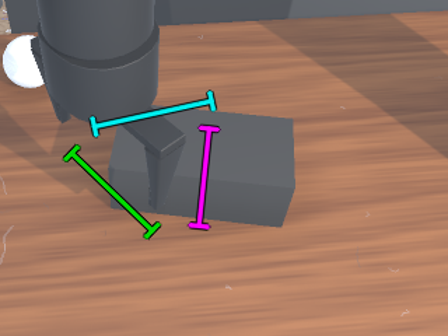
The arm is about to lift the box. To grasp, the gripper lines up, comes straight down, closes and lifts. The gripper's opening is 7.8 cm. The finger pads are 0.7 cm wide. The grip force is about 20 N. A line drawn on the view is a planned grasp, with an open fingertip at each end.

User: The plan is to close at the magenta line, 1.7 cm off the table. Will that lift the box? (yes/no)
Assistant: yes
